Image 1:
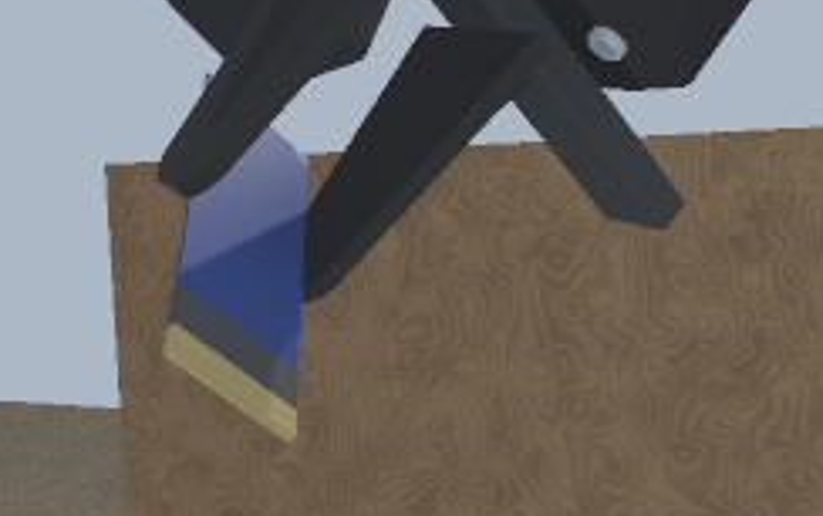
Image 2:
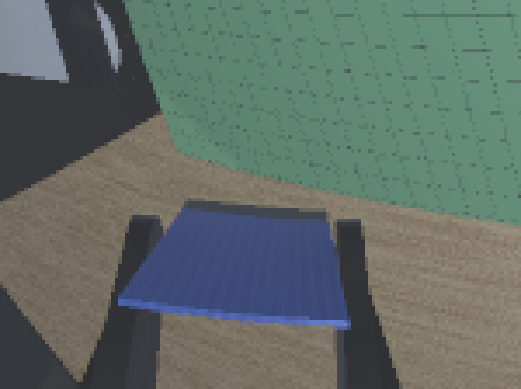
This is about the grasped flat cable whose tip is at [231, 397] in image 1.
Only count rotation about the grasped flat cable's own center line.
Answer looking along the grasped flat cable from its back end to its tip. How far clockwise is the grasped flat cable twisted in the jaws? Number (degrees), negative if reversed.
4

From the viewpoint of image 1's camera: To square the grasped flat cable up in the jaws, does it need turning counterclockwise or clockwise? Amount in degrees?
clockwise, 4°
